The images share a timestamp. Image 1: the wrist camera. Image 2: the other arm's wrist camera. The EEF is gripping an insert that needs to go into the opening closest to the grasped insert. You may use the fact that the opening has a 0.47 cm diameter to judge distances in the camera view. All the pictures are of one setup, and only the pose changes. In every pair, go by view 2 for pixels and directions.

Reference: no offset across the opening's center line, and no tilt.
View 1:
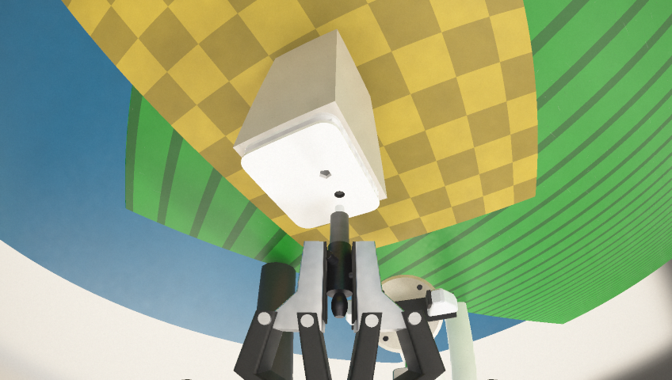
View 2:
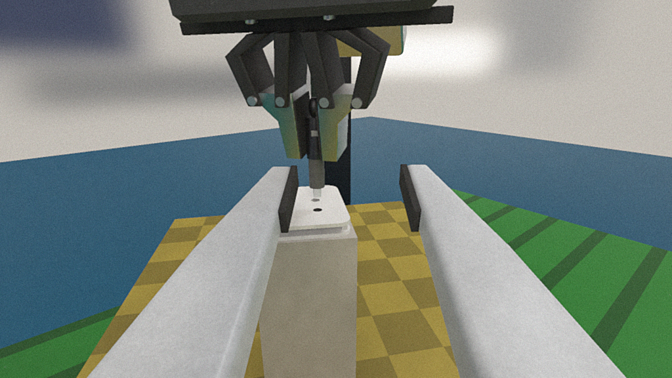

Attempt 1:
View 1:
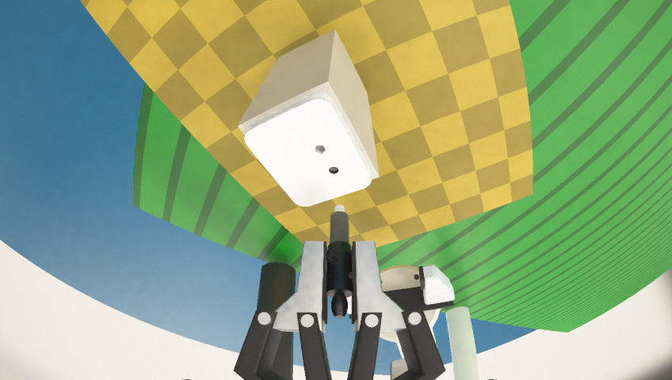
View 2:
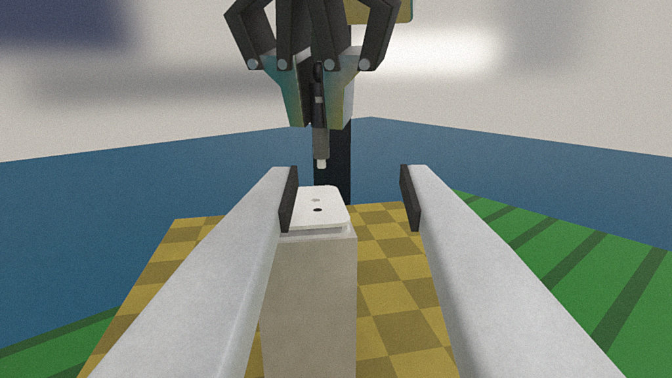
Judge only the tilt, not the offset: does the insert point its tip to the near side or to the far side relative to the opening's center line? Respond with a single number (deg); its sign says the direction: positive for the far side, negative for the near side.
3
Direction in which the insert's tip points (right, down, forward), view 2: [0.01, 0.93, 0.37]

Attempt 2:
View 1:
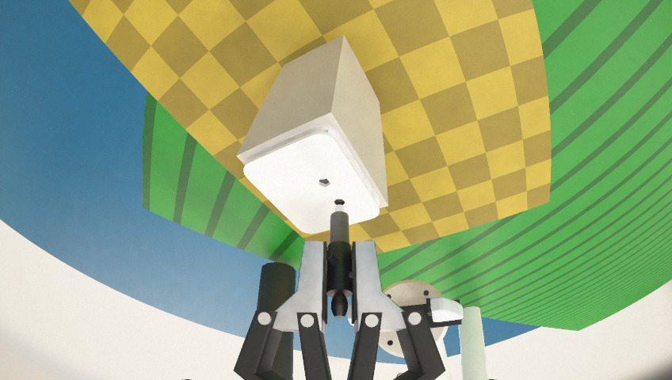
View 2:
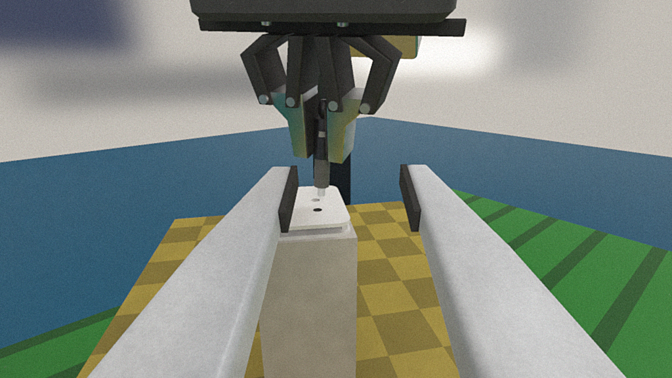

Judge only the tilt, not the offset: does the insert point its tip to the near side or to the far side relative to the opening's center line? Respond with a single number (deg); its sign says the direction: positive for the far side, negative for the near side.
1
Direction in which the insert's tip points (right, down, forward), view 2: [-0.05, 0.94, 0.34]
